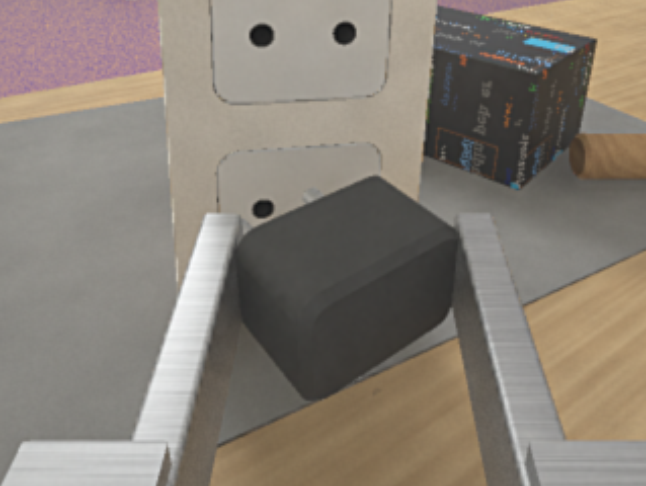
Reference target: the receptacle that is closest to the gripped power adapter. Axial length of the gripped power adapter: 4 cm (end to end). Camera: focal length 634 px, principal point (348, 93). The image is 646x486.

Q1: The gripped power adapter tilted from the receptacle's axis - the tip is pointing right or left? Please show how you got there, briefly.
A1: Tip at (274, 209)
30 mm back along its center line: (356, 285)
If it were straight, that would be at (296, 296)
The difference has a component of 60.6 px right
At about 5.36 px/mm, that's 60.6 / 5.36 = 11.3 mm
Its back end leans asin(11.3 / 30) = 22° that way, so its tip points left
=> left

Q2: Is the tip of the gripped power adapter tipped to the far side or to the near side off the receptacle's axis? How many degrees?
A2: near side, 9°

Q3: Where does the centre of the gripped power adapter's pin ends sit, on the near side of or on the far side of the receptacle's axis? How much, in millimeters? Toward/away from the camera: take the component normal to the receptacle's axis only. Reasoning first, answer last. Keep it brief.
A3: Tip at (274, 209), receptacle at (300, 205)
Gap along the axis ≈ 13.1 mm
Pushed straight in, it lands at (267, 181)
Its miss has a component of 33.1 px to the near side
Scale that way ≈ 3.45 px/mm
Offset = 33.1 / 3.45 = 9.6 mm
=> near side, 9.6 mm

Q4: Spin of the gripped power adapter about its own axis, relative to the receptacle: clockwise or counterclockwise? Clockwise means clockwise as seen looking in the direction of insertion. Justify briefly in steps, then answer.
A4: Across its tip, its midline runs from (228, 229) to (316, 191)
Matched to the receptacle, that would run from (228, 226) to (316, 194)
So it's rolled about 4° counterclockwise
=> counterclockwise

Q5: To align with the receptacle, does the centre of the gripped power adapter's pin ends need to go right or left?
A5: right

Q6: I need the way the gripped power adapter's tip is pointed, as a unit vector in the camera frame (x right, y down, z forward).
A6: [-0.61, -0.36, 0.71]
